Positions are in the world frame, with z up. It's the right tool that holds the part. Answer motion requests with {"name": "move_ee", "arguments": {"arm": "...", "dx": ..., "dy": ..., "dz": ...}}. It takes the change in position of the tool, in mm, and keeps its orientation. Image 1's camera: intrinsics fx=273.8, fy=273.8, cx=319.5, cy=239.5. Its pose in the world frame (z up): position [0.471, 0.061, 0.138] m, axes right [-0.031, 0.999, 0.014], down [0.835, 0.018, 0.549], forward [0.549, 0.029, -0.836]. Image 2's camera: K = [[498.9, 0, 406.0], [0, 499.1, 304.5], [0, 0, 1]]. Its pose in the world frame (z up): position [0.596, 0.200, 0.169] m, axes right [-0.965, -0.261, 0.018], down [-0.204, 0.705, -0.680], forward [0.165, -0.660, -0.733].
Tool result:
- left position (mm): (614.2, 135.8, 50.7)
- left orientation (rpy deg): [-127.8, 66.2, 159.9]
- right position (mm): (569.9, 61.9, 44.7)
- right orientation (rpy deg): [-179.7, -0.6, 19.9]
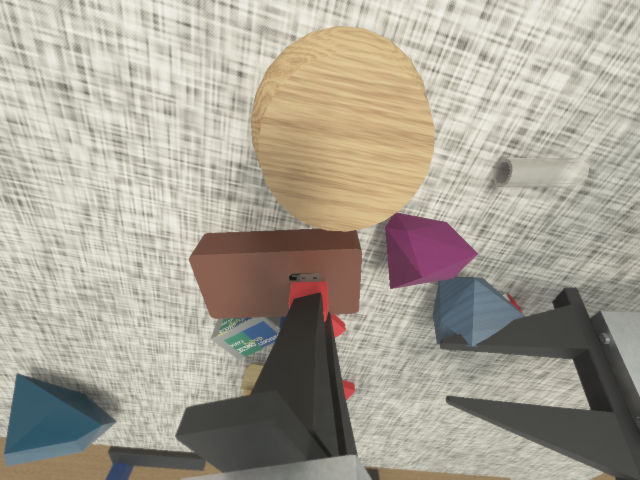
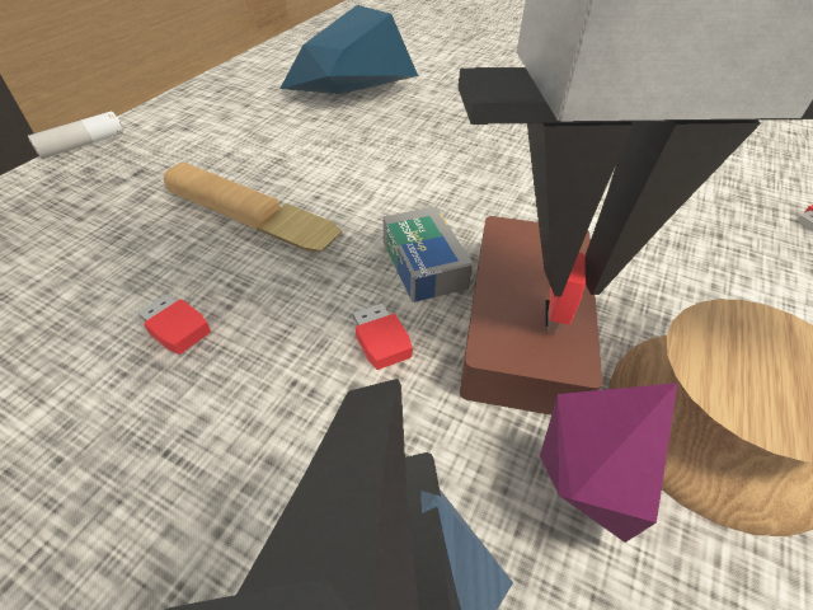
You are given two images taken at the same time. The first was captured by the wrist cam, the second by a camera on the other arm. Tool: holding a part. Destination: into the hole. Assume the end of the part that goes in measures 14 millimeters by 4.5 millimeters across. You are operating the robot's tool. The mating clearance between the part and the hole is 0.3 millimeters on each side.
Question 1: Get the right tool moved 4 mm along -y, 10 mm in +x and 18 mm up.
{"name": "move_ee", "arguments": {"arm": "right", "dx": 10.0, "dy": -4.0, "dz": 18.0}}
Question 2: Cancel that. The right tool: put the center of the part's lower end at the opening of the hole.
{"name": "move_ee", "arguments": {"arm": "right", "dx": 0.8, "dy": -4.2, "dz": -0.4}}
